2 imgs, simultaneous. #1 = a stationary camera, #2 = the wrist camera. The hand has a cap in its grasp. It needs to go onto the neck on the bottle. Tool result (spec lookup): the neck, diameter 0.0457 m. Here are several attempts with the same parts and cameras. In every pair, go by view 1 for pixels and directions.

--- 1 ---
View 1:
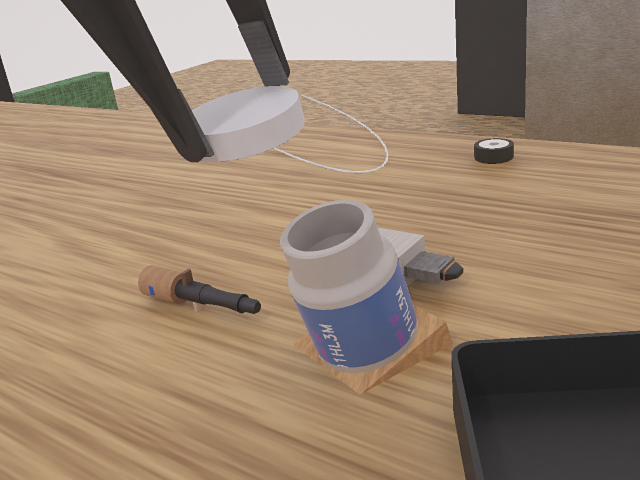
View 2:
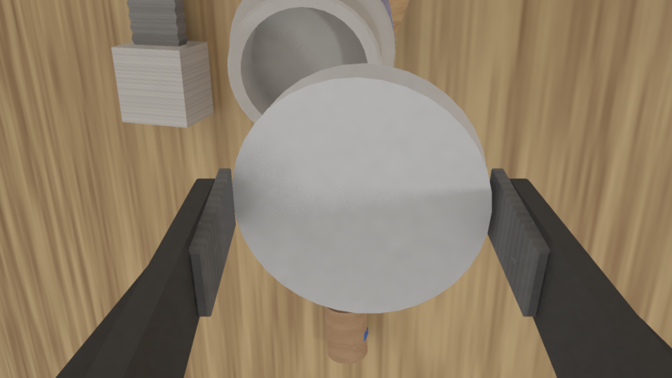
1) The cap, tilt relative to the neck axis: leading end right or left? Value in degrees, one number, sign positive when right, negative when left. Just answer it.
-6
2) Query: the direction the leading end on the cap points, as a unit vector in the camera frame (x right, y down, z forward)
[0.22, 0.84, 0.50]
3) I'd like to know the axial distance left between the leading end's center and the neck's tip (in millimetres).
59.5 mm

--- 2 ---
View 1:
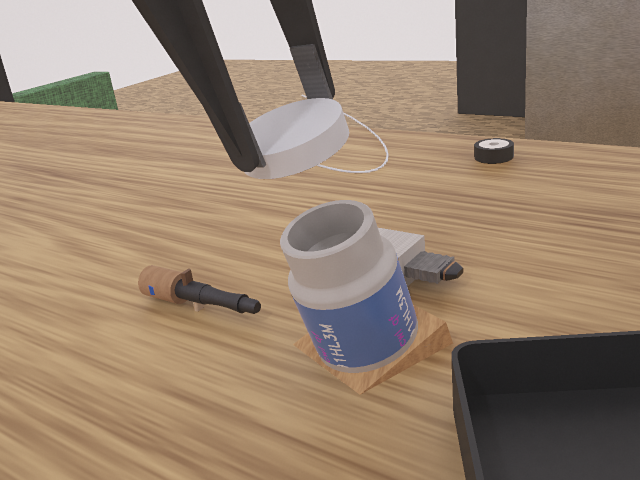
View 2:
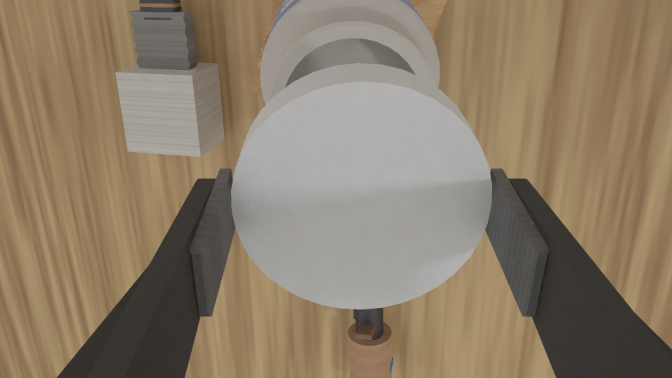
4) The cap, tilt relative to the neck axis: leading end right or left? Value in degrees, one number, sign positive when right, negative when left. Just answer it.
0
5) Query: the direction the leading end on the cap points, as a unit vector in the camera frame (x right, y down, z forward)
[0.31, 0.79, 0.52]
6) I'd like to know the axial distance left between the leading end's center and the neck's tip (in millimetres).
42.1 mm

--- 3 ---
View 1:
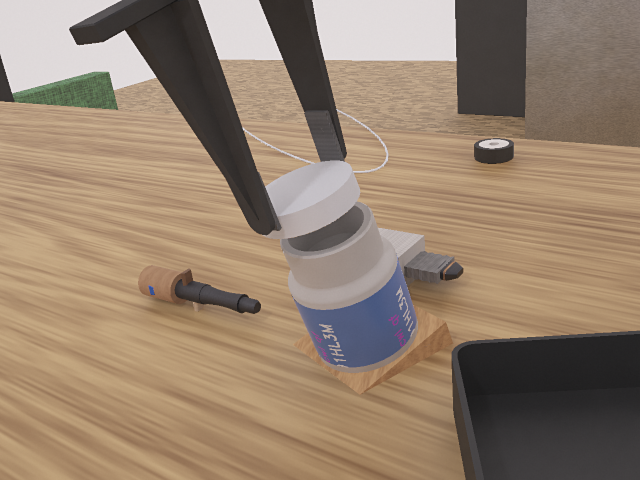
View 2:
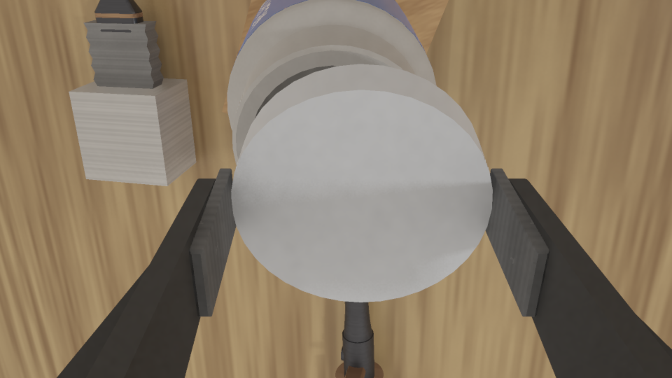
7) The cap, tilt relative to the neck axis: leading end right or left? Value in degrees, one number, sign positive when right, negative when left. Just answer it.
2
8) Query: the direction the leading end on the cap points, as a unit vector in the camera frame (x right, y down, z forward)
[0.36, 0.83, 0.43]
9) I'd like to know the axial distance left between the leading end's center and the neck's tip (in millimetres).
13.6 mm

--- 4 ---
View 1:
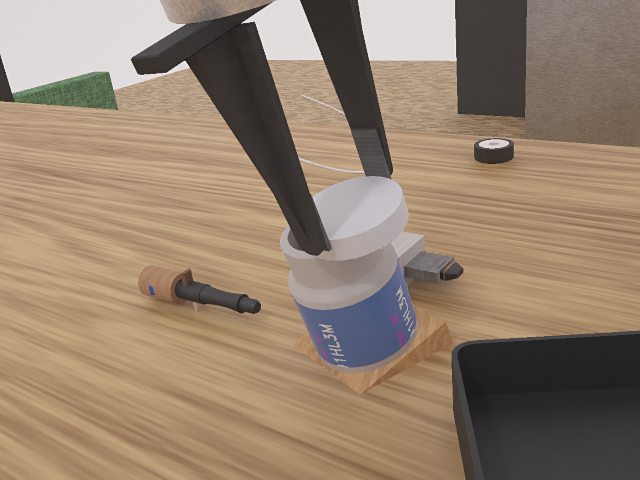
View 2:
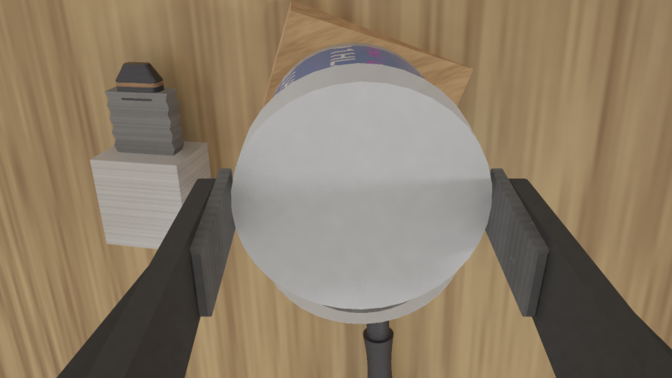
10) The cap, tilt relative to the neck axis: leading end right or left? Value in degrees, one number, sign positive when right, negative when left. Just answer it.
0
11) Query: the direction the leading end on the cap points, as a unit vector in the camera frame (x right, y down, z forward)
[0.31, 0.79, 0.52]
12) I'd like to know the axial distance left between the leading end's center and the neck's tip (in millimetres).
0.8 mm
